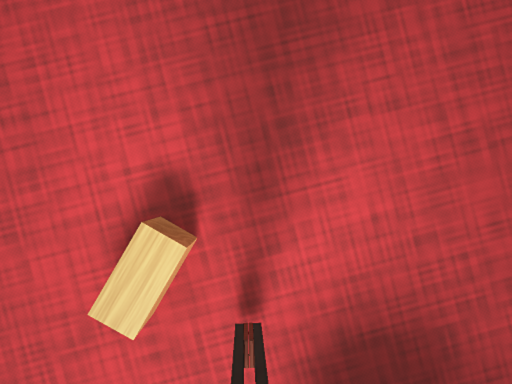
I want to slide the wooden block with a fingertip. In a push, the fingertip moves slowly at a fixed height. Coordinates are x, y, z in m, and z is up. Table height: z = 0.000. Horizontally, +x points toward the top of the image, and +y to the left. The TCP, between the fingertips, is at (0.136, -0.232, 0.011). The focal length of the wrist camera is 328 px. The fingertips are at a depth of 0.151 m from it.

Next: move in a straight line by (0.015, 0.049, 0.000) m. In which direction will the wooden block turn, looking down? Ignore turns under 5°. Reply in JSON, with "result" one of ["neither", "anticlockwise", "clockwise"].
{"result": "clockwise"}

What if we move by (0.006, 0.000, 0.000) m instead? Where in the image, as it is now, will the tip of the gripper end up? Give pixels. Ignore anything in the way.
(248, 321)

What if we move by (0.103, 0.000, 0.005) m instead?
(248, 109)

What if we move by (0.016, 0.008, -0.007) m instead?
(231, 296)
